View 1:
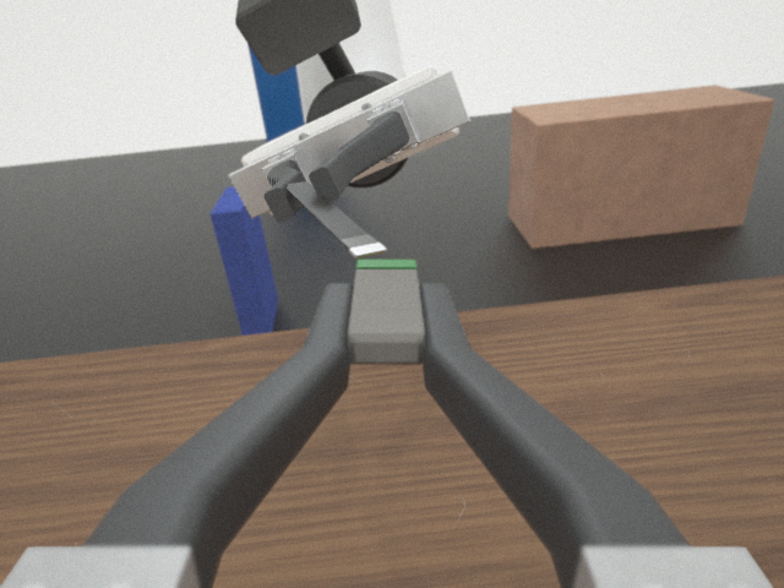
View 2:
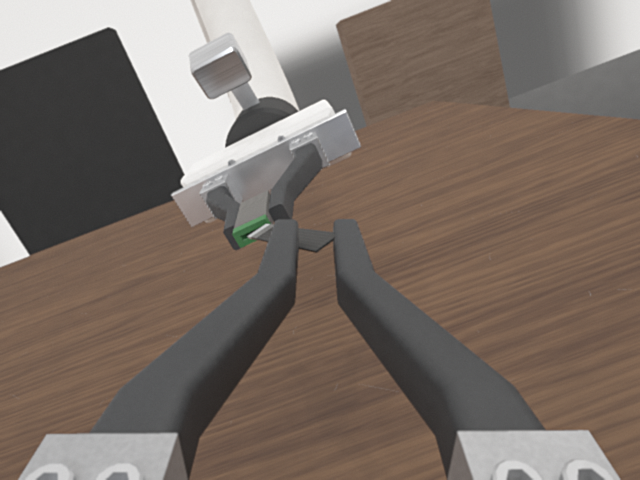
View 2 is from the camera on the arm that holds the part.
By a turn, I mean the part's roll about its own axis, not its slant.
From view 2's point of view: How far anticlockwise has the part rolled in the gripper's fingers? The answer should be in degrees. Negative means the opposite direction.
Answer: 31
